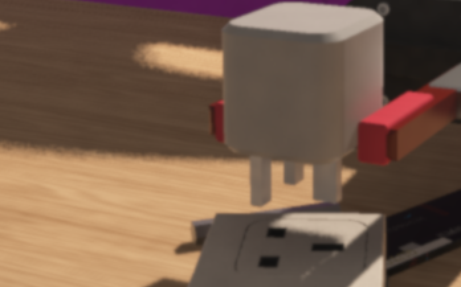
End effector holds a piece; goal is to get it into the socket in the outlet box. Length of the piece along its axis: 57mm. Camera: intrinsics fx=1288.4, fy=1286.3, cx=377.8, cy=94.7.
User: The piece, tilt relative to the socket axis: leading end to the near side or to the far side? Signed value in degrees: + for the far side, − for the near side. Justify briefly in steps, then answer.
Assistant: If it were straight, the piece would be seen about 68° from end-on
It's seen about 70° from end-on
Its top leans 70 - 68 = 2° to the far side, so its leading end points to the near side
Answer: -2
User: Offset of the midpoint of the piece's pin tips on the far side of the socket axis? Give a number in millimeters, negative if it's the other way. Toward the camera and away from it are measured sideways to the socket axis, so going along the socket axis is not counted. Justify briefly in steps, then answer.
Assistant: Leading end at (305, 197), socket at (303, 246)
Gap along the axis ≈ 13.9 mm
Pushed straight in, it lands at (306, 238)
Its miss has a component of 8.4 px to the far side
Scale that way ≈ 1.3 px/mm
Offset = 8.4 / 1.3 = 6.5 mm
Answer: +6.5
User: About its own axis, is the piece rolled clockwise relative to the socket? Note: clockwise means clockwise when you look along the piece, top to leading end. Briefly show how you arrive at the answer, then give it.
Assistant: Across its leading end, its midline runs from (272, 191) to (338, 202)
Matched to the socket, that would run from (268, 196) to (342, 197)
So it's rolled about 22° clockwise
Answer: yes
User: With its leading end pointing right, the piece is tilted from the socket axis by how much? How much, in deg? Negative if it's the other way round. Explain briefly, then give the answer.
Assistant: Leading end at (305, 197)
50 mm back along its center line: (304, 39)
If it were straight, that would be at (302, 41)
The difference has a component of 2.1 px right
At about 3.35 px/mm, that's 2.1 / 3.35 = 0.6 mm
Its top leans asin(0.6 / 50) = 1° that way, so its leading end points left
Answer: -1
